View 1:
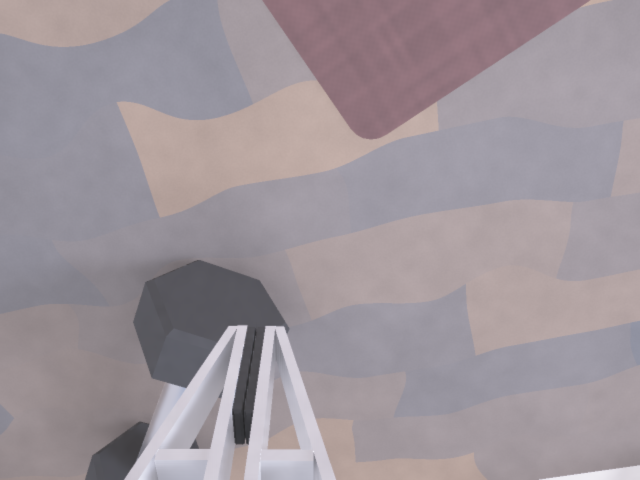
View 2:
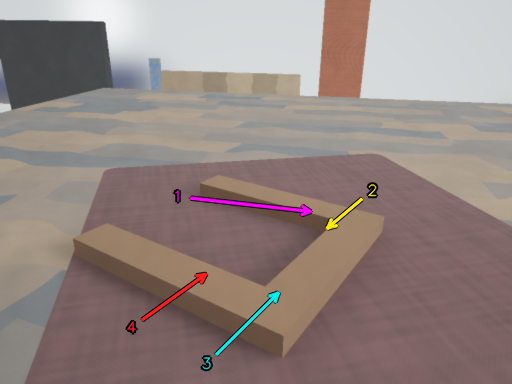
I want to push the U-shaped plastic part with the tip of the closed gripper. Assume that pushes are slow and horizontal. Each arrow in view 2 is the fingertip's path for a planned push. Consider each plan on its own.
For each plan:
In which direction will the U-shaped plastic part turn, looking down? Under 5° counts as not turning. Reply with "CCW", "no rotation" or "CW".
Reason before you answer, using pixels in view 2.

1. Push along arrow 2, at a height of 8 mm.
Center of mass: (257, 241)
Path: (361, 199) to (327, 227)
Looking along the push, its line passes 30 mm left of the center of mass.
Pushing on the left turns it clockwise.
Answer: CW

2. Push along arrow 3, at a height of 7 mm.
Center of mass: (257, 241)
Path: (216, 354) to (278, 293)
Looking along the push, its line passes 39 mm right of the center of mass.
Pushing on the right turns it counterclockwise.
Answer: CCW
